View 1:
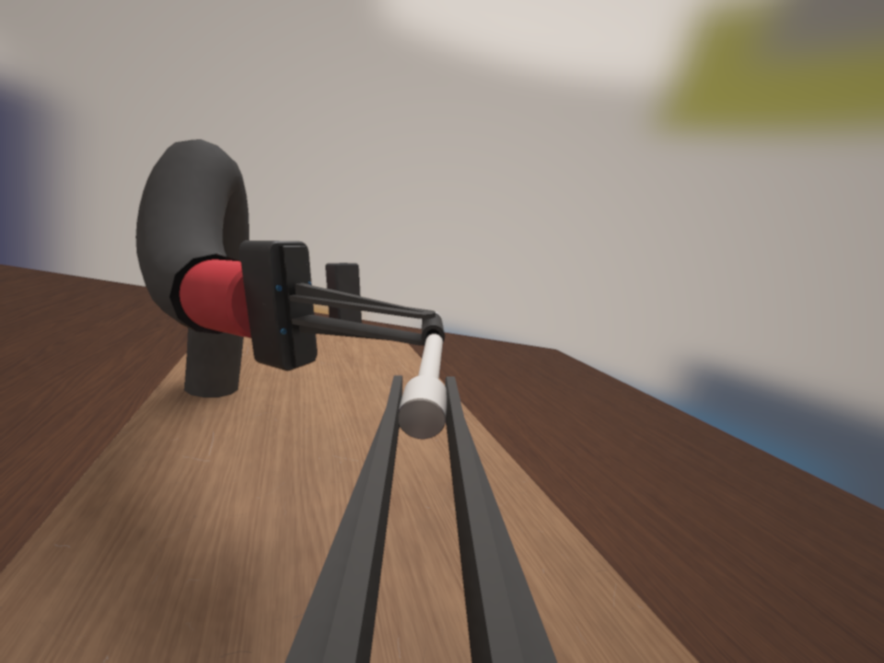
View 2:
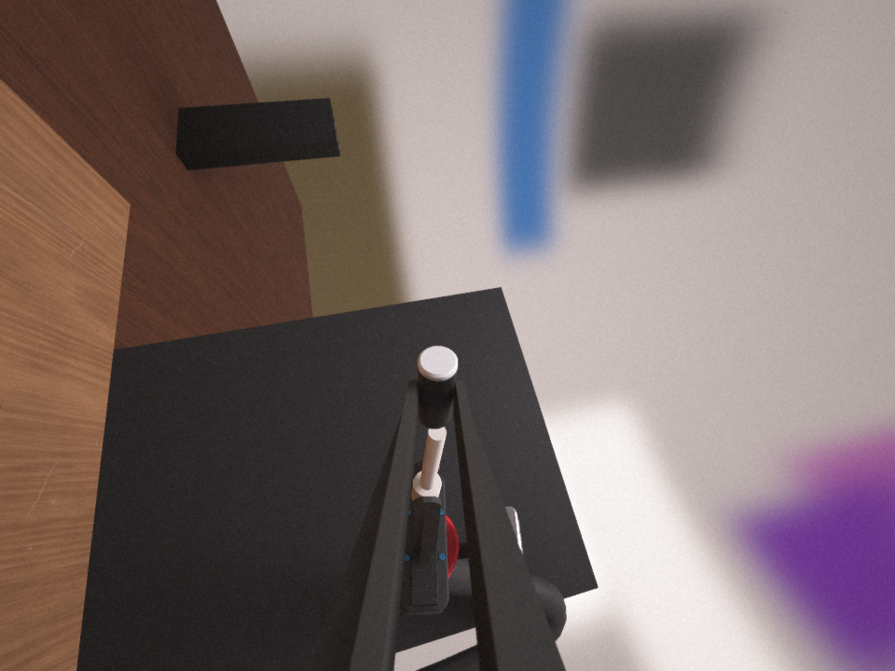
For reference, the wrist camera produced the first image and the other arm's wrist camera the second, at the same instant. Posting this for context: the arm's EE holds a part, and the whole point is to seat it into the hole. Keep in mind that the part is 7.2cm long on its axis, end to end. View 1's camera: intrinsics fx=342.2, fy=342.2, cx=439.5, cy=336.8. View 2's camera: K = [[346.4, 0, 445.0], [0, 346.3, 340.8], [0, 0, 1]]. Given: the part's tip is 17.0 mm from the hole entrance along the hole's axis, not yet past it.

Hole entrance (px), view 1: [433, 336]
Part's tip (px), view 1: [434, 342]
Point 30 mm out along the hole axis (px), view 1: [434, 353]
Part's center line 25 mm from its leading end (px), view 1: [431, 361]
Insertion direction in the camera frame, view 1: [-0.04, -0.29, 0.96]
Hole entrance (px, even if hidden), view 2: [434, 414]
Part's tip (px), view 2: [437, 432]
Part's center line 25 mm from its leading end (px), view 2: [432, 457]
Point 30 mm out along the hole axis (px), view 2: [432, 444]
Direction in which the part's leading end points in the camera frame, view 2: [0.12, -0.71, -0.69]
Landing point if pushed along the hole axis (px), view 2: [438, 414]
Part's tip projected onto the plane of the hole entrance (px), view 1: [433, 333]

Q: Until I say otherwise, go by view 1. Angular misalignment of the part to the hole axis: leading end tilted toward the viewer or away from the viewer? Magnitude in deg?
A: 3° toward

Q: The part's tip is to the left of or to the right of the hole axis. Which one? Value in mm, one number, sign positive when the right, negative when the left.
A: 0.3

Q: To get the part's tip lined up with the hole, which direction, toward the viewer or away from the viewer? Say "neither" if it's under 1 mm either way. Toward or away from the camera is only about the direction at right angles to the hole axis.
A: Away

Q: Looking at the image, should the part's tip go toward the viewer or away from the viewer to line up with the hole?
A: Away
